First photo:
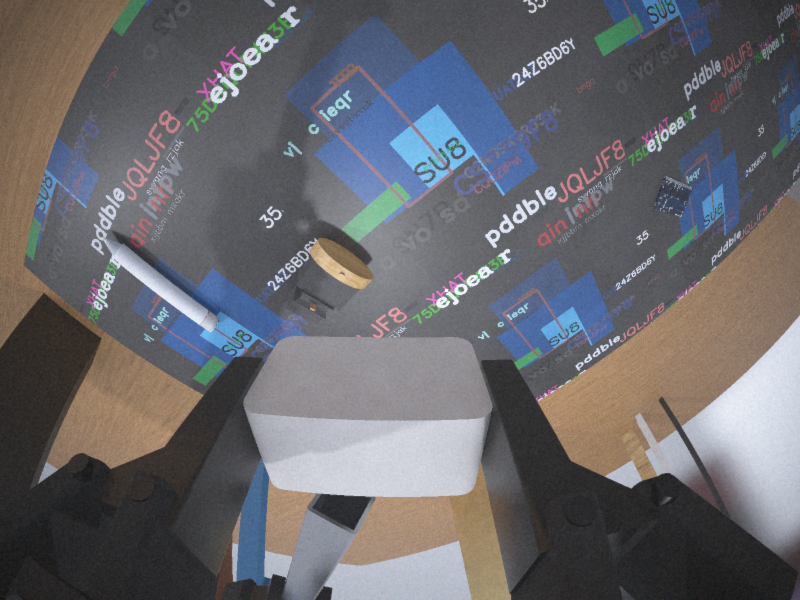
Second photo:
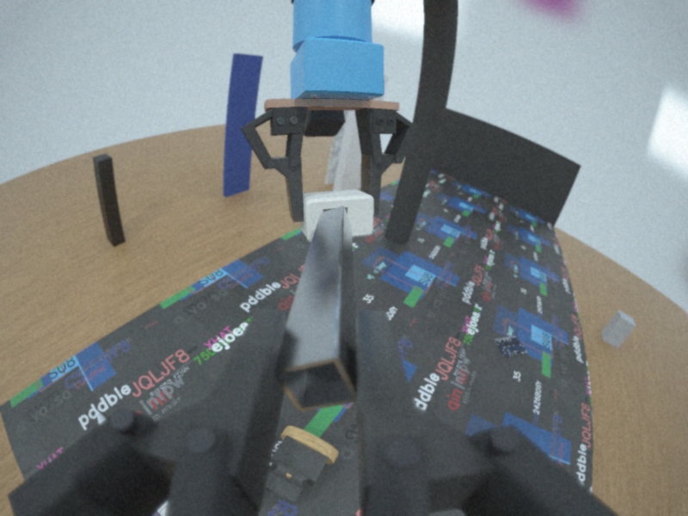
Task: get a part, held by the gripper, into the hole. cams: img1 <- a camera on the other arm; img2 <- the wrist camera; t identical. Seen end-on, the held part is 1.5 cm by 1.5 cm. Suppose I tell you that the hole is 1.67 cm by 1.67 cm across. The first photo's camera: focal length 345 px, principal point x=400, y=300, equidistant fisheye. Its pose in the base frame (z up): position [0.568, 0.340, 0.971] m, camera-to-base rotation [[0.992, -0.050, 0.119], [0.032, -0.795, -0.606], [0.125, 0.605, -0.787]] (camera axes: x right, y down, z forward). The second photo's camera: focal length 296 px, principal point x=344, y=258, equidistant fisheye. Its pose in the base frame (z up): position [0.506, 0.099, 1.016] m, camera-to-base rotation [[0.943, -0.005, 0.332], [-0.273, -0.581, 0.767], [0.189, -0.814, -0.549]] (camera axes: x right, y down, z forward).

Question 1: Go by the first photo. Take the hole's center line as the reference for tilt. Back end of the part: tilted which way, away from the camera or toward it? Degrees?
Away from the camera, 6°
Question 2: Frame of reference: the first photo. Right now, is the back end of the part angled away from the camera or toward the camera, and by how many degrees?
Away from the camera, 6 degrees
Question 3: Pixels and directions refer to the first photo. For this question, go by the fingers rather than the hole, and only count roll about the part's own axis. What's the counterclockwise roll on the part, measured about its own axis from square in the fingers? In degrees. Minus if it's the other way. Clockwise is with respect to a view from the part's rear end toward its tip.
+19
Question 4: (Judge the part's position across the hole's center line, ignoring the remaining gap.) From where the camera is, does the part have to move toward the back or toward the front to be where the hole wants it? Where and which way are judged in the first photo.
back
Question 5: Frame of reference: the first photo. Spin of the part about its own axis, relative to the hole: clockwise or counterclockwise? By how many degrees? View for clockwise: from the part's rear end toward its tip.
19° counterclockwise
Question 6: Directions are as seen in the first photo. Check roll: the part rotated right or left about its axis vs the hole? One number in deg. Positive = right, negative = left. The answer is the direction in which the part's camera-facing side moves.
-19
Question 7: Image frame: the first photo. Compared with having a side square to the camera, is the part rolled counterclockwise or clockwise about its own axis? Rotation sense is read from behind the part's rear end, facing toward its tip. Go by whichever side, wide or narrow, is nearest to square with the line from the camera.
Counterclockwise
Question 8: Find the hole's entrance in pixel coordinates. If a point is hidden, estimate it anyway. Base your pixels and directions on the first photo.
x=357, y=451
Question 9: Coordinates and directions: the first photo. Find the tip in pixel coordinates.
x=342, y=503
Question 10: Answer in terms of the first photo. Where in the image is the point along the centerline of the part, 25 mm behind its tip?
x=327, y=537
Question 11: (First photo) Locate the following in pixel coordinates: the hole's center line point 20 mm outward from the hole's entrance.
x=362, y=495
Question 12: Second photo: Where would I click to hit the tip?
x=336, y=221
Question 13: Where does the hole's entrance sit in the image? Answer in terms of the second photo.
x=335, y=220
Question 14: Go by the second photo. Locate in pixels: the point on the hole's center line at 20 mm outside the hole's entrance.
x=345, y=229
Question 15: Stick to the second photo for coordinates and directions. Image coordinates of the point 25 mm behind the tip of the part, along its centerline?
x=334, y=235
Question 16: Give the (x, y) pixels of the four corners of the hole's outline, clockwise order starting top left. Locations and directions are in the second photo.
x=323, y=209, x=347, y=207, x=348, y=231, x=323, y=234
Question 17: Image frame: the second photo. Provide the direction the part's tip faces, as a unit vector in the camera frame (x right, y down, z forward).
[0.01, -0.40, 0.92]
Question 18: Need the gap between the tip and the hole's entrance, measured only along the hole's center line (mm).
17.5
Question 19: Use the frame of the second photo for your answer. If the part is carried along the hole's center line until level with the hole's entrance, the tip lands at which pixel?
x=328, y=214
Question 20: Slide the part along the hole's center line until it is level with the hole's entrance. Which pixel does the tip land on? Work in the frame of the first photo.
x=334, y=464
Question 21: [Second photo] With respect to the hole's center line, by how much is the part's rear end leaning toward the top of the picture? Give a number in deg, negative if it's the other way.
-1
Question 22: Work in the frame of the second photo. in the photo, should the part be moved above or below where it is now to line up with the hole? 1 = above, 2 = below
2
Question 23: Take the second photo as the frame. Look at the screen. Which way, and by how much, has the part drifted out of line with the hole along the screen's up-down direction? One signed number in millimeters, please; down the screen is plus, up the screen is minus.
-4.7 mm
